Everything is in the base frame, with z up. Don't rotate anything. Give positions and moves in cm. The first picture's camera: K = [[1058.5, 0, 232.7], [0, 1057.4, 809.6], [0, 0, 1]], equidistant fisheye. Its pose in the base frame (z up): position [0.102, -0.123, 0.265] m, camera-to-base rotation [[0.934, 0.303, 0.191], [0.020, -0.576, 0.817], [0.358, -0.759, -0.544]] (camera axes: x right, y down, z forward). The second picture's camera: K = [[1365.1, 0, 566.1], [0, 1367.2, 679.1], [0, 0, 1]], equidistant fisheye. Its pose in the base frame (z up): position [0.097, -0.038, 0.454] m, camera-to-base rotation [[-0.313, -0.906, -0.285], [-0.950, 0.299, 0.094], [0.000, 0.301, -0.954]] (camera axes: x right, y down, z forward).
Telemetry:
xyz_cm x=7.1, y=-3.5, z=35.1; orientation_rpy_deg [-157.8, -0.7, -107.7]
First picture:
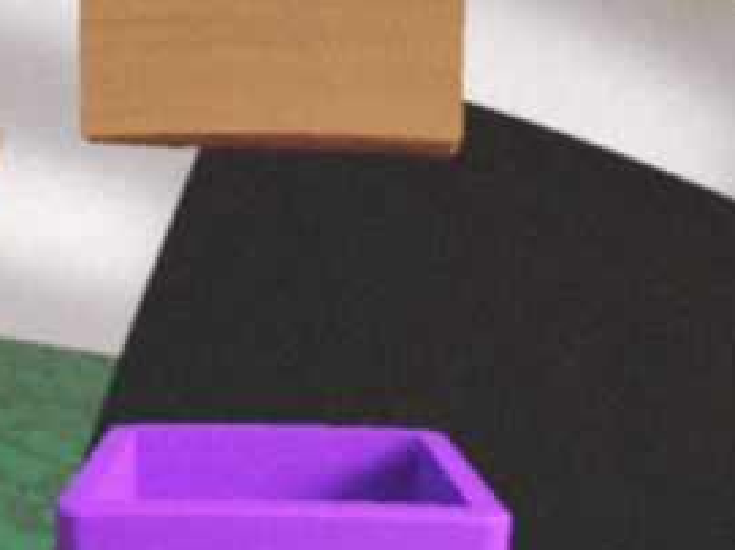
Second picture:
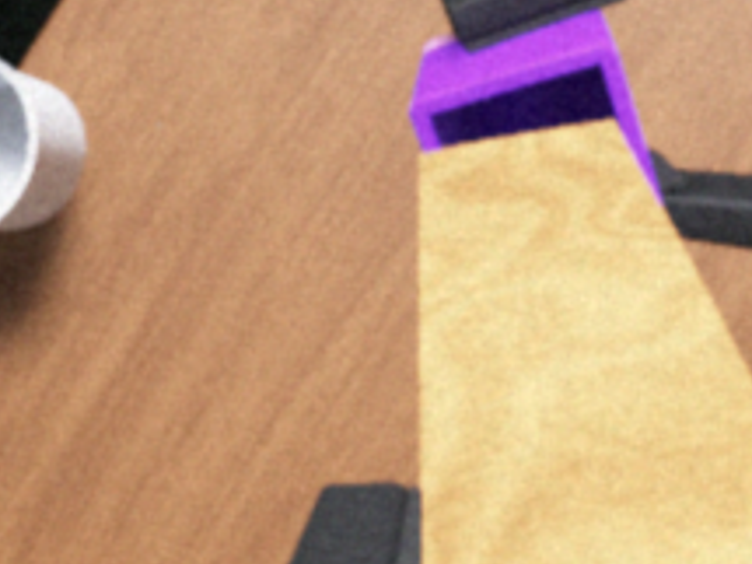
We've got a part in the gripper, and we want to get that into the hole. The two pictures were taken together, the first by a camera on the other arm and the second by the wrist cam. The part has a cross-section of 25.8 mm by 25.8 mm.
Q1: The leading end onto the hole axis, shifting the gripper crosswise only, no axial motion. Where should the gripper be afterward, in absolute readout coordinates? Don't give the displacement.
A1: x=7.0, y=-3.7, z=35.1

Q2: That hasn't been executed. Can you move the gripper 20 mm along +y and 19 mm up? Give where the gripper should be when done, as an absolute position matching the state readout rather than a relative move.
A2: x=7.1, y=-1.5, z=37.0
